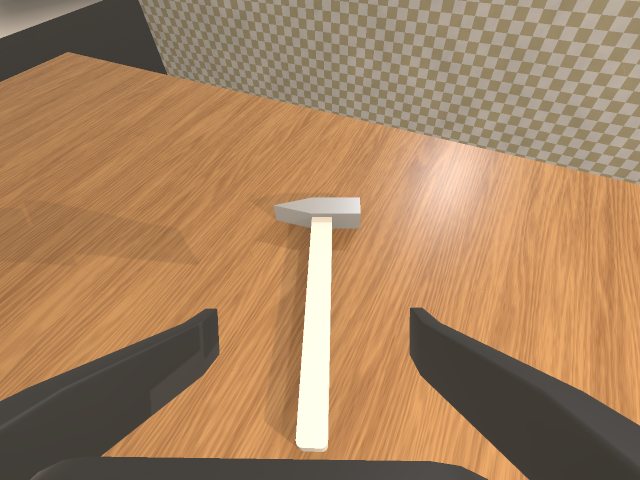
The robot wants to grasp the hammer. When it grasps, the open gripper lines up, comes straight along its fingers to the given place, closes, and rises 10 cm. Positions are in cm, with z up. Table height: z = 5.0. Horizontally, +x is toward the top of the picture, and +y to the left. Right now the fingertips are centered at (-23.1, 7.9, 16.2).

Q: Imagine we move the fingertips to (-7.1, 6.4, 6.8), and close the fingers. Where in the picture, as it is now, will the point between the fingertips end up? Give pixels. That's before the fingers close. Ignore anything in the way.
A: (335, 217)

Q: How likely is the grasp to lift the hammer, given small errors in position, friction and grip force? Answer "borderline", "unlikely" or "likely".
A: likely
